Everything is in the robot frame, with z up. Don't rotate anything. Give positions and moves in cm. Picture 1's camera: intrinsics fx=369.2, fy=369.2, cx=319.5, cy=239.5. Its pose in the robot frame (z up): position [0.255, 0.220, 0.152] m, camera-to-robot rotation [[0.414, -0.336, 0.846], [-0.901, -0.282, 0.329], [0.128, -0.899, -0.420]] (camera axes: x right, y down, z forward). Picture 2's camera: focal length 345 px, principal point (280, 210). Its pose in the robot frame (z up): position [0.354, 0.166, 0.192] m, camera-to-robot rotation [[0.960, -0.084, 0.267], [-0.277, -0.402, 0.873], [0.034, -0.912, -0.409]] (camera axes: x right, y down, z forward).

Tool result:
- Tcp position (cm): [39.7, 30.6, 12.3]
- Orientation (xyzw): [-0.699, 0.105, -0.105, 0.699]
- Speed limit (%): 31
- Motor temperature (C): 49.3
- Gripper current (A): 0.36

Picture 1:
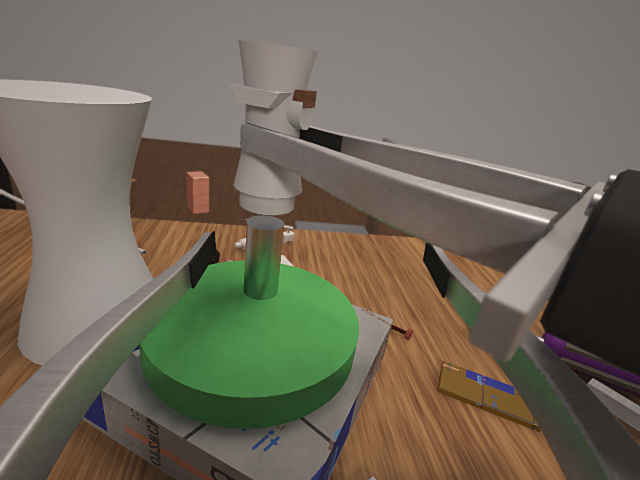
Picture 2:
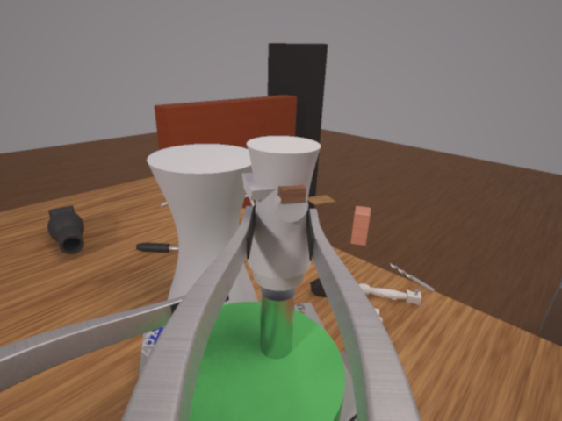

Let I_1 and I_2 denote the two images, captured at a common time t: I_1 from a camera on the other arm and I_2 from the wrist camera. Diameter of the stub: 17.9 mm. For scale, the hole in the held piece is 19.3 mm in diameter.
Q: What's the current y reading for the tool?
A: 30.6
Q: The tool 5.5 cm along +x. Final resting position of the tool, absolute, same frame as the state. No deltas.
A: [45.2, 30.6, 12.3]
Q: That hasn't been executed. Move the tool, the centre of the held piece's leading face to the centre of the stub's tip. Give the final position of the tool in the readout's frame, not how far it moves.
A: [39.7, 30.6, 11.4]
